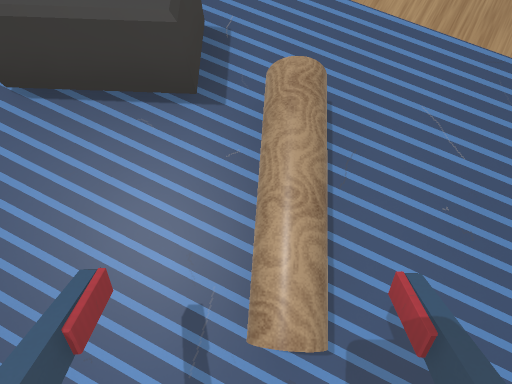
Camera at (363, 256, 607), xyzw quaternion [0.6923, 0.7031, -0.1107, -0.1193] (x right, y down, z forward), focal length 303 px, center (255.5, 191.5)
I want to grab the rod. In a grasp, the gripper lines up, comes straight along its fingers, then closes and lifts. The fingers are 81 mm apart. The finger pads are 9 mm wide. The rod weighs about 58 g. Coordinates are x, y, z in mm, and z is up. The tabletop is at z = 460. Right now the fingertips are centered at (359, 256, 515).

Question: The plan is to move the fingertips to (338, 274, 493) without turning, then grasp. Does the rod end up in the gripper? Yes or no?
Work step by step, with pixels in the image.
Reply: Open fingertips: (194, 222) and (406, 225)
Their height above the table: 33 mm
Way in: clear.
The fingers overlap it by 2 mm from their tips.
They meet a corner or a slope.
That's too steep for friction to hold.
Answer: No

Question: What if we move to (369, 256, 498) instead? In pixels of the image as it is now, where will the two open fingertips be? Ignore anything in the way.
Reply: (128, 313) and (372, 316)

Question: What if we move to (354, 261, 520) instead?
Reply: (124, 260) and (412, 263)

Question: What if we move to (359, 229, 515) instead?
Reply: (17, 277) and (299, 280)
